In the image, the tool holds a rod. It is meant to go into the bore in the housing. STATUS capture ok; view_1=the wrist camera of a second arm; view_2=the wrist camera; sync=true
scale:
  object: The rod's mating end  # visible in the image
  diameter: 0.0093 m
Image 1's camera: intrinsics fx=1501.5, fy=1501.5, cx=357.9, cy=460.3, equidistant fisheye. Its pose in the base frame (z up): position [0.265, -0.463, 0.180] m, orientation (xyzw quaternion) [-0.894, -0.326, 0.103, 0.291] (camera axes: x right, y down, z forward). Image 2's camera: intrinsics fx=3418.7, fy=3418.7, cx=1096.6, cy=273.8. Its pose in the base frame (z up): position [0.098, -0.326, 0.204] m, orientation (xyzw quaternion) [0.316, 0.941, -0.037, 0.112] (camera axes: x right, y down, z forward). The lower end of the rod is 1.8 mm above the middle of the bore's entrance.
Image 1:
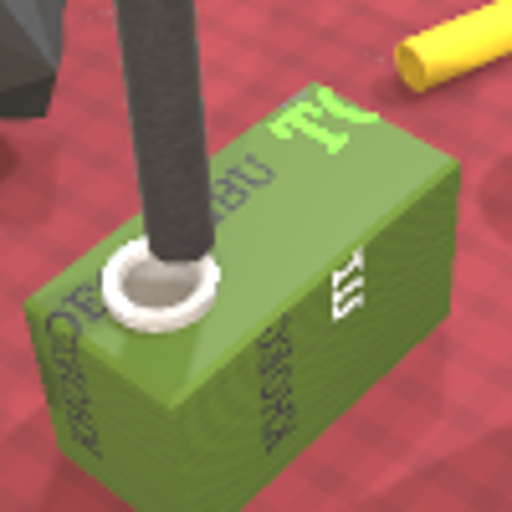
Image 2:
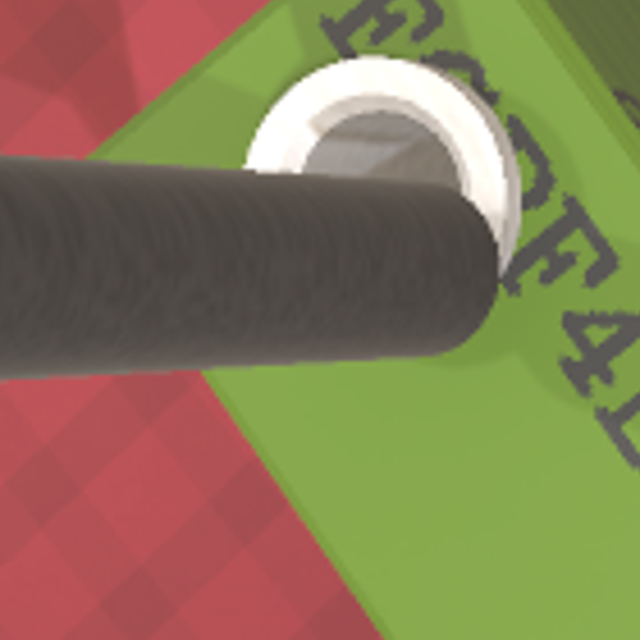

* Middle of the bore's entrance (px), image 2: (372, 200)
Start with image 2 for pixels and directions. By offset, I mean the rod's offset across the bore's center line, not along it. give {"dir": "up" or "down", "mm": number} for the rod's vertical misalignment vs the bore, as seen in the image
{"dir": "down", "mm": 3.6}
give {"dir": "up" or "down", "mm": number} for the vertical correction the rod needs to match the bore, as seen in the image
{"dir": "up", "mm": 3.6}
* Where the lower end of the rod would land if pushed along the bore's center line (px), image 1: (182, 252)
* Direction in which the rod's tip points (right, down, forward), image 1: [-0.01, 0.59, 0.81]
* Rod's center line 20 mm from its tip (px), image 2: (241, 268)
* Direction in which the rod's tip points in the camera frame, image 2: [0.23, 0.00, 0.97]
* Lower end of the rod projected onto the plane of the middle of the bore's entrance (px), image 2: (438, 269)
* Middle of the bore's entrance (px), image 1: (159, 277)
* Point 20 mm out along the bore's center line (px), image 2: (187, 191)
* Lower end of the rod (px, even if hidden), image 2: (423, 269)
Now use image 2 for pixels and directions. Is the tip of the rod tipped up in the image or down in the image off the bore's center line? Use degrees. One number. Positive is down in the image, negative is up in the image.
0.0
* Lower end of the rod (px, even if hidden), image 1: (181, 242)
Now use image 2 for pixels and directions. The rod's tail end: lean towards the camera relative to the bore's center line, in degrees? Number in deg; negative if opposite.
0.0
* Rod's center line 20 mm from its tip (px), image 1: (168, 129)
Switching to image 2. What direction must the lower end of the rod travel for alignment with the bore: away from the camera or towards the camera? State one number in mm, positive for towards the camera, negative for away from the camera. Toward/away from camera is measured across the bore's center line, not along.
-3.9
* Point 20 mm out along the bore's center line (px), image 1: (144, 165)
